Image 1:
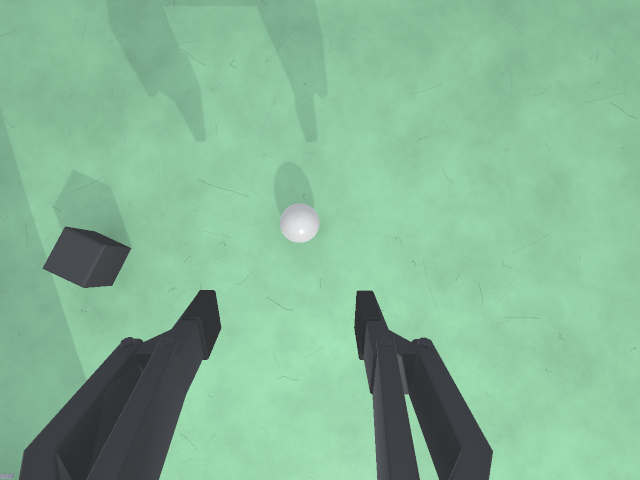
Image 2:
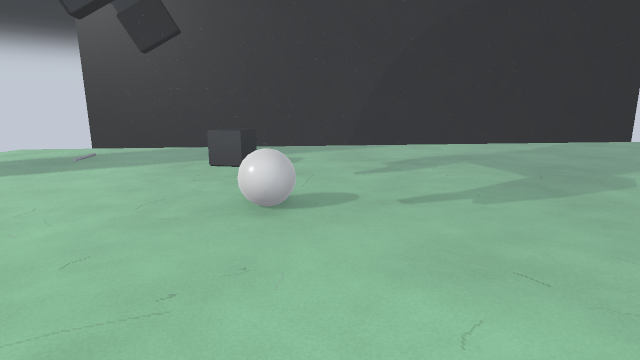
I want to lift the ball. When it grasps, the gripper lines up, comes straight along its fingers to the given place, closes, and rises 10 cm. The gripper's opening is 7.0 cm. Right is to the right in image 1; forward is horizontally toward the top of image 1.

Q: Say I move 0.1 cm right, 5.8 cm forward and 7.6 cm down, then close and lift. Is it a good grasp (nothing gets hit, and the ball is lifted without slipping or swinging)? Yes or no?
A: Yes

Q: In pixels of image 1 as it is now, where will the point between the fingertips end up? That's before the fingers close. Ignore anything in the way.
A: [298, 220]

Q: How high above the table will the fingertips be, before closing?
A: 1.2 cm

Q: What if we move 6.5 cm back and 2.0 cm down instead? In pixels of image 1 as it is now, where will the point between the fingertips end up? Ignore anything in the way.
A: [289, 423]

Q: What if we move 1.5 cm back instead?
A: [286, 339]

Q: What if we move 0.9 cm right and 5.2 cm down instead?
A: [308, 299]
